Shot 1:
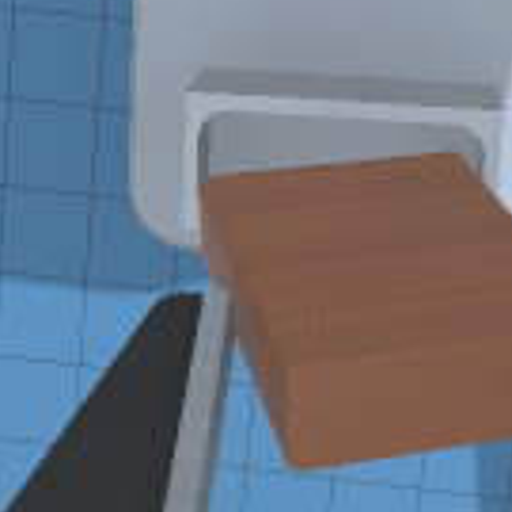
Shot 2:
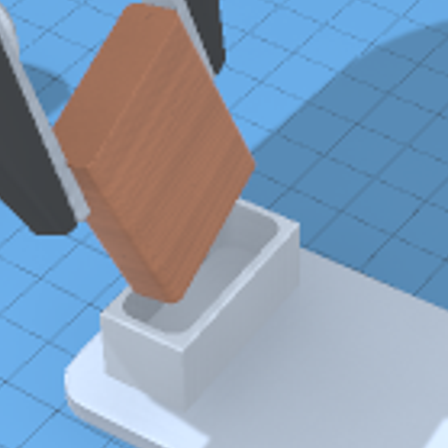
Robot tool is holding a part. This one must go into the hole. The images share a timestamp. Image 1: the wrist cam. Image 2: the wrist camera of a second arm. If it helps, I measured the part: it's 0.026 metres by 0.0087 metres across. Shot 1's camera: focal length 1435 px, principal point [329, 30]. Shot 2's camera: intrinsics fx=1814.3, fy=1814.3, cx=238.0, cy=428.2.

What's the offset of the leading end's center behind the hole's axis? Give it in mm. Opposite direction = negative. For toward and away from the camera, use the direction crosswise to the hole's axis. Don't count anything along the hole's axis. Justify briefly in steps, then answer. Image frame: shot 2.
Shot 2: leading end at [194, 225], hole at [202, 266]
Shot 1: leading end at [334, 204], hole at [339, 173]
Let g be the gap along the axis, d the offset away from shot 2's camera, and s the offset to the right in shot 2
s ≈ -0.9 mm
In shot 2 it looks 5.8 mm out along the axis: 0.72 g + 0.69 d = 5.8
In shot 1 it looks 0.2 mm across the axis (right is positive): -0.73 d - 0.69 s = 0.2
Solving: g = 7.5 mm, d = 0.6 mm
Answer: +0.6
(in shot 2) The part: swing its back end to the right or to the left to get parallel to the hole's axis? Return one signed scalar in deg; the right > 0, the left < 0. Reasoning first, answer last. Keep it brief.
Leading end at [194, 225]
30 mm back along its center line: [118, 97]
If it were straight, that would be at [187, 57]
The difference has a component of 70.7 px to the left
At about 7.61 px/mm, that's 70.7 / 7.61 = 9.3 mm
Its back end leans asin(9.3 / 30) = 18° that way, so its leading end points to the right
Answer: +18
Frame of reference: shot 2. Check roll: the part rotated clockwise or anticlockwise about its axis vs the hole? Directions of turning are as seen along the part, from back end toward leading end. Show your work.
Across its leading end, its midline runs from [153, 299] to [234, 154]
Matched to the hole, that would run from [149, 298] to [238, 155]
So it's rolled about 3° anticlockwise
Answer: anticlockwise
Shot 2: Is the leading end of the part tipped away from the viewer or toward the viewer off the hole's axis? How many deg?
away, 11°
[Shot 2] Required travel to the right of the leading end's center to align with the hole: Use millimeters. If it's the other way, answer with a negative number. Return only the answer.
+0.9
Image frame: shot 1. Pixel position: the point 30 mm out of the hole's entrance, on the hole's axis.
[319, 273]
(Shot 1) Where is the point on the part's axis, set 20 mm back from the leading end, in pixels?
[400, 309]
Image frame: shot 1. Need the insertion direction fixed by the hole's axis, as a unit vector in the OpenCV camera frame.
[0.06, -0.17, 0.98]
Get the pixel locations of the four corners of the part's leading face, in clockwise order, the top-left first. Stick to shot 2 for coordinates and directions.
[210, 148], [259, 160], [178, 306], [128, 292]
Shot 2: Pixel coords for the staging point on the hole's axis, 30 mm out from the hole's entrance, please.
[196, 104]
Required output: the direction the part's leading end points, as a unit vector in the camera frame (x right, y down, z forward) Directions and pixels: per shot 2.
[0.31, 0.47, 0.83]
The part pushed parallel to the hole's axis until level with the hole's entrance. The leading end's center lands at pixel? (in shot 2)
[196, 263]
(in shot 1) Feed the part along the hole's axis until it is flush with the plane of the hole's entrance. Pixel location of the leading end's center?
[339, 183]
